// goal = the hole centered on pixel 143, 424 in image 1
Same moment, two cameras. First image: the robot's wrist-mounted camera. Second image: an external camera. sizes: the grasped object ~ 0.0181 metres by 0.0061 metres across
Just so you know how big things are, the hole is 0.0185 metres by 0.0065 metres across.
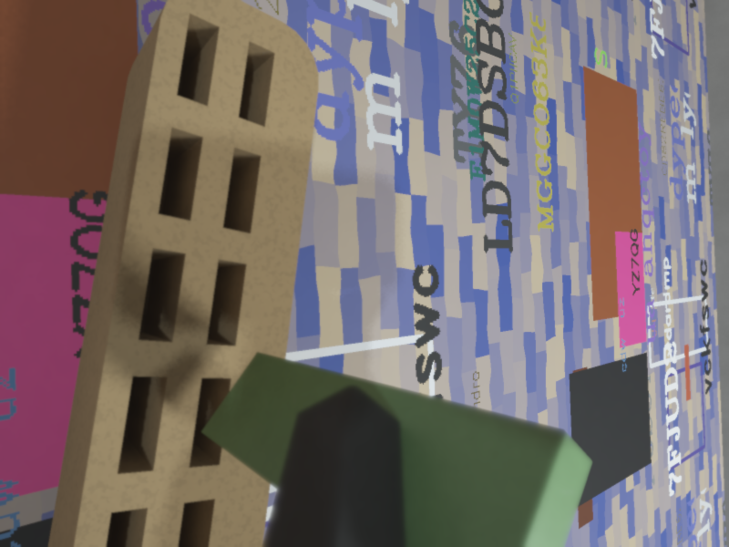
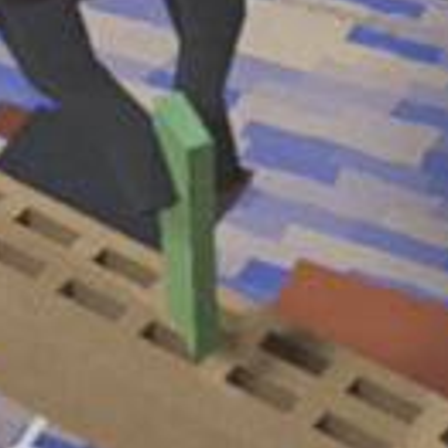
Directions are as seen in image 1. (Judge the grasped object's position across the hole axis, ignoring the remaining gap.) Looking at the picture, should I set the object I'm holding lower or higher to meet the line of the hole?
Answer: lower
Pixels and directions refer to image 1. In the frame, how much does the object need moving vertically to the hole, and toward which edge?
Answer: 4.8 mm, toward the bottom edge
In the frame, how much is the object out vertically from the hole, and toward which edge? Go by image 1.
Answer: 4.8 mm, toward the top edge
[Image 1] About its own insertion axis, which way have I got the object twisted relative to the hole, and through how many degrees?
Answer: Clockwise, through 31 degrees.
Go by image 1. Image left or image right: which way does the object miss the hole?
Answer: Image right
